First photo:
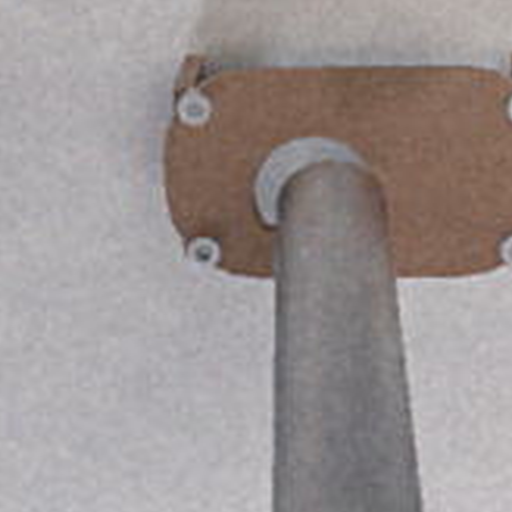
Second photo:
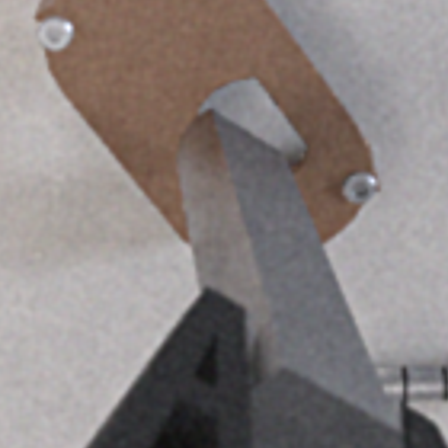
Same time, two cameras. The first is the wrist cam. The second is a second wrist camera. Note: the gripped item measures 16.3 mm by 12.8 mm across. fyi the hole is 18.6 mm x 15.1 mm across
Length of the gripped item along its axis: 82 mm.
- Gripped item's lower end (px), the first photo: (331, 207)
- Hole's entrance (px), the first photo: (314, 195)
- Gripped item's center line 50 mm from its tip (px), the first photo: (343, 443)
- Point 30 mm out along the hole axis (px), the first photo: (310, 284)
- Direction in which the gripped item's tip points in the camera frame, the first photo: [-0.05, -0.57, 0.82]
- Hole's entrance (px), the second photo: (252, 134)
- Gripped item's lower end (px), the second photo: (230, 155)
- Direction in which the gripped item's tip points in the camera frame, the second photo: [-0.16, -0.21, 0.96]
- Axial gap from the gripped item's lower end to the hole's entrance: 9.7 mm
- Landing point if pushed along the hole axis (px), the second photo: (230, 129)
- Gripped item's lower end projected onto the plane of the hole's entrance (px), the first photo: (331, 181)

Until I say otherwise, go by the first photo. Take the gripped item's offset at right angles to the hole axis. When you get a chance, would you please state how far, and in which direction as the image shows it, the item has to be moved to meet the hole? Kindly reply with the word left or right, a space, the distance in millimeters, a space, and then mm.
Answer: left 2.6 mm

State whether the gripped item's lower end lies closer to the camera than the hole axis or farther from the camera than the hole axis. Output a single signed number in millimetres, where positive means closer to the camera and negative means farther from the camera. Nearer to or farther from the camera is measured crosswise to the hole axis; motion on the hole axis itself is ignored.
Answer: 2.4

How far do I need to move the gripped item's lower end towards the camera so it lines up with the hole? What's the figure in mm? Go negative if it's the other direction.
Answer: -2.4

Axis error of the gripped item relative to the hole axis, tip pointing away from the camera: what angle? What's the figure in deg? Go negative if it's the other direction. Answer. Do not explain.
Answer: -9

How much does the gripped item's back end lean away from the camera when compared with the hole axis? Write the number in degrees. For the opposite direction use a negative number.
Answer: 9

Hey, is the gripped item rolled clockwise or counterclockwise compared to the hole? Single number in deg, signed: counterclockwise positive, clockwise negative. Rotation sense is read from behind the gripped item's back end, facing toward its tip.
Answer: 20

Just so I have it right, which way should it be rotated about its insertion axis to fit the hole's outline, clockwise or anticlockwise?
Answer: Clockwise

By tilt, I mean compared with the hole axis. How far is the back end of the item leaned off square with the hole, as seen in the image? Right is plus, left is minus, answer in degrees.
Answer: 2°

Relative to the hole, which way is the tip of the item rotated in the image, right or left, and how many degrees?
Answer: Left, 2 degrees
